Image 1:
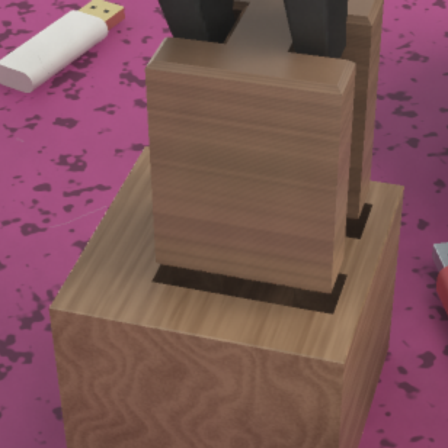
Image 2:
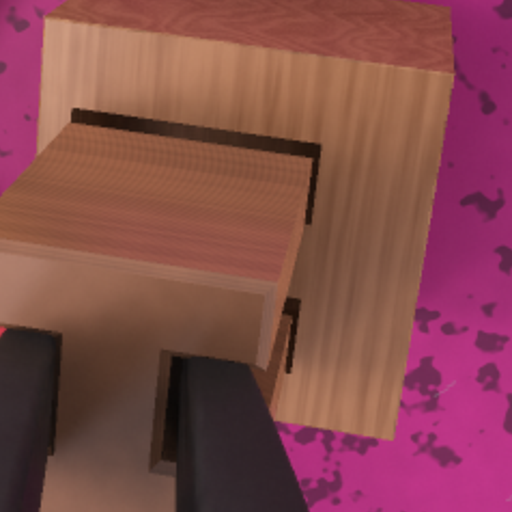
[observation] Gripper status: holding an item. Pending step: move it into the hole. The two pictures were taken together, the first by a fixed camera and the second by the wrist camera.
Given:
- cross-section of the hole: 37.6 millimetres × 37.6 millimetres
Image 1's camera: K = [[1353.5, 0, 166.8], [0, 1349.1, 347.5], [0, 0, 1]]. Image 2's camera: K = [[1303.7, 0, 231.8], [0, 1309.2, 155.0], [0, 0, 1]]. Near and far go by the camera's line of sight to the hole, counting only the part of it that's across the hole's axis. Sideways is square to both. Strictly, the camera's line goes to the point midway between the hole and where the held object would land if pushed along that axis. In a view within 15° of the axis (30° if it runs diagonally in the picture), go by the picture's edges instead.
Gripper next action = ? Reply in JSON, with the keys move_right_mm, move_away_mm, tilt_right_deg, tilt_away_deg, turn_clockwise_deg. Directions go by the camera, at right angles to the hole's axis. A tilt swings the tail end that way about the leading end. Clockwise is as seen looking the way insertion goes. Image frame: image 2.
{"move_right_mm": 0.0, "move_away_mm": 0.0, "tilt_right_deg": 0, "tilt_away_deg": 0, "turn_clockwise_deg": 0}
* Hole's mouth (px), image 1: (265, 241)
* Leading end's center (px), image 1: (265, 229)
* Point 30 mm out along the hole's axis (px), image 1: (267, 119)
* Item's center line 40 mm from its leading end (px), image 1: (267, 59)
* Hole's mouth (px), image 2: (183, 243)
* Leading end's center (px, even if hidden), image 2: (179, 251)
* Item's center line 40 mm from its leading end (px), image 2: (119, 376)
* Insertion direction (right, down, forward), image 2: [0.14, -0.30, 0.94]
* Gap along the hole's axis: 3 mm
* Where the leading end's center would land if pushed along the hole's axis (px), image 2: (183, 243)
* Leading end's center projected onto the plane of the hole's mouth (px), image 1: (265, 241)
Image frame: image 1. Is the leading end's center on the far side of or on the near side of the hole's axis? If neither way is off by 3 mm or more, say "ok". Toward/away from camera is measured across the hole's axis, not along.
ok
